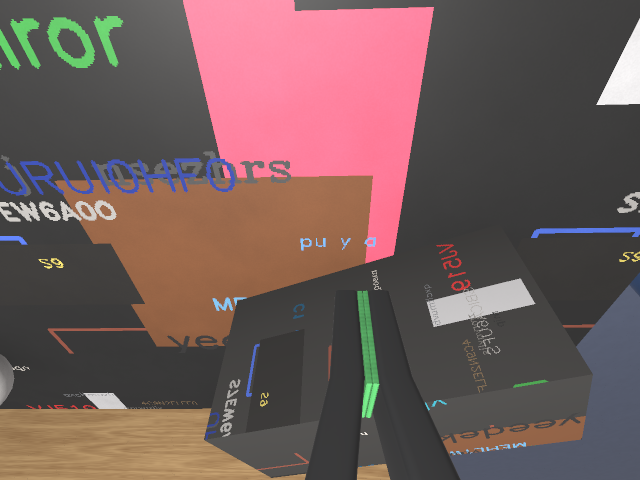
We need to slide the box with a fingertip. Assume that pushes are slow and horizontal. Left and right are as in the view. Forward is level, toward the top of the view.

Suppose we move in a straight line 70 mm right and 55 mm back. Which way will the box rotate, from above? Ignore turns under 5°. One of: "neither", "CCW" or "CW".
CW

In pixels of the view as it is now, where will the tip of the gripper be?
(516, 390)

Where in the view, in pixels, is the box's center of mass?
(379, 358)
